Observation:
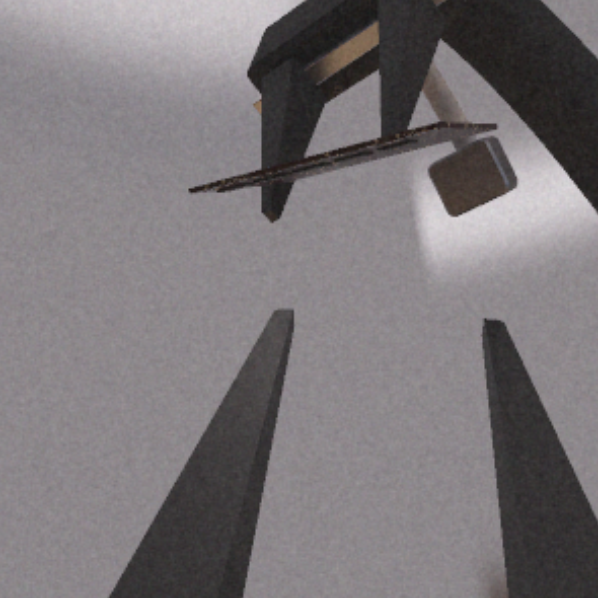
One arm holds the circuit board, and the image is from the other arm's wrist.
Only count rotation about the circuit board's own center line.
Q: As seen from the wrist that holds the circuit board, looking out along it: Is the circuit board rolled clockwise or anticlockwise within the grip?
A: Anticlockwise
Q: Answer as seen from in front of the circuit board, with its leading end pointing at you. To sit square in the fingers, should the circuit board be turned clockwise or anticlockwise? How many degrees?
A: 16° anticlockwise
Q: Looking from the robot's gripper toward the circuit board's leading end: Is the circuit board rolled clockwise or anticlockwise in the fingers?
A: Anticlockwise
